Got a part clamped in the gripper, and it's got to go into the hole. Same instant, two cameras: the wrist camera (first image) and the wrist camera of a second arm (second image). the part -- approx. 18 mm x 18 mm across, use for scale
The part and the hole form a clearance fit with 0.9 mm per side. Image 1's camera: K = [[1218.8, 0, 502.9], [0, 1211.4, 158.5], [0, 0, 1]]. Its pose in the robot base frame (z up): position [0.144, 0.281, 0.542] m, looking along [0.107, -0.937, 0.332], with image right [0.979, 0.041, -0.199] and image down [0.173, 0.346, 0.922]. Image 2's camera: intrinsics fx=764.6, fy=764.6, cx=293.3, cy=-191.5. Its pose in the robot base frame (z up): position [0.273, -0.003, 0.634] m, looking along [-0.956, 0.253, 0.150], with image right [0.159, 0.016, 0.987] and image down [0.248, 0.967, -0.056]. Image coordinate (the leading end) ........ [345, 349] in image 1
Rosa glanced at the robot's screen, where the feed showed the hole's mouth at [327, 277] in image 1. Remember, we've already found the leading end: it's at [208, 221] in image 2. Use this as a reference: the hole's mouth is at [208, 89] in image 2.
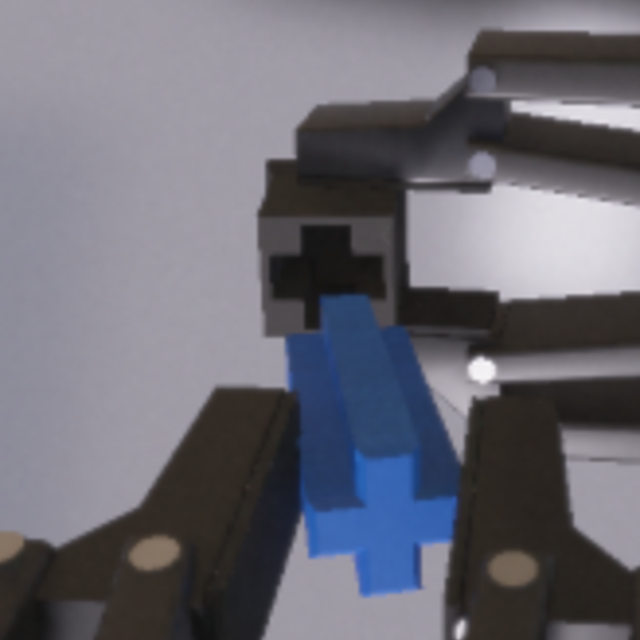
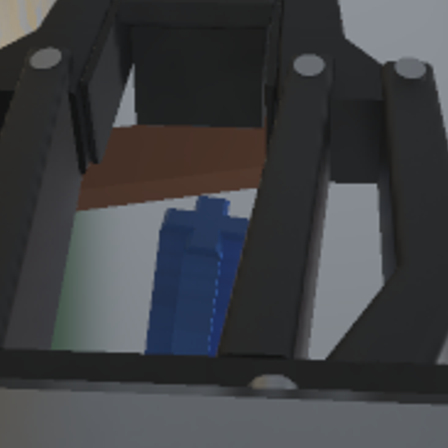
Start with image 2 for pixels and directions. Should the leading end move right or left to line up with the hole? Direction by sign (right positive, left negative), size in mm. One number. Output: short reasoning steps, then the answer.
Leading end at [208, 221], hole at [208, 89]
Gap along the axis ≈ 26.3 mm
Pushed straight in, it lands at [205, 105]
Its miss has a component of 3.1 px left
Scale that way ≈ 5.22 px/mm
Offset = 3.1 / 5.22 = 0.6 mm
So: 0.6
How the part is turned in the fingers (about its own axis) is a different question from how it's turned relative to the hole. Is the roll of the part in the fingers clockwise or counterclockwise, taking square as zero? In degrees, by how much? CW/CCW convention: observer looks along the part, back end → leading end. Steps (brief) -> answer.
Across its leading end, its midline runs from [168, 215] to [248, 226]
Square in the fingers, that would run from [168, 216] to [248, 225]
So it's rolled about 1° counterclockwise
So: Counterclockwise, 1°
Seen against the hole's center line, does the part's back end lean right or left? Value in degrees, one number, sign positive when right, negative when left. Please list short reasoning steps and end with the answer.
Leading end at [208, 221]
20 mm back along its center line: [196, 314]
If it were straight, that would be at [210, 302]
The difference has a component of 14.2 px left
At about 4.98 px/mm, that's 14.2 / 4.98 = 2.9 mm
Its back end leans asin(2.9 / 20) = 8° that way, so its leading end points right
So: -8
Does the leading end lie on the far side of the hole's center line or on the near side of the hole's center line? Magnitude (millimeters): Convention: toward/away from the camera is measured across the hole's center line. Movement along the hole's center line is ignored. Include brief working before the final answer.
Image 2: leading end at [208, 221], hole at [208, 89]
Image 1: leading end at [345, 349], hole at [327, 277]
Let g be the gap along the axis, d the offset away from image 2's camera, and s the offset to the right in image 2
s ≈ -0.6 mm
In image 2 it looks 24.5 mm out along the axis: 0.82 g - 0.57 d = 24.5
In image 1 it looks 4.9 mm across the axis (right is positive): -1.0 d + 0.08 s = 4.9
Solving: g = 26.4 mm, d = -4.9 mm
So: Near side, 4.9 mm
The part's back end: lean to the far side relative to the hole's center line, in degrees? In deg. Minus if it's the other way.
-9
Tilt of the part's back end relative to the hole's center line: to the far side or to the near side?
Near side
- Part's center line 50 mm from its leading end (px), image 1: [385, 503]
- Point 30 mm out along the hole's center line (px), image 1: [309, 360]
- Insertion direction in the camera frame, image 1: [-0.05, -0.32, 0.95]
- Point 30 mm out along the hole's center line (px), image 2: [211, 217]
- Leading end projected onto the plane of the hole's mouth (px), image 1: [356, 278]
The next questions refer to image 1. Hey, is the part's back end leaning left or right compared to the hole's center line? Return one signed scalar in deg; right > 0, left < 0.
8
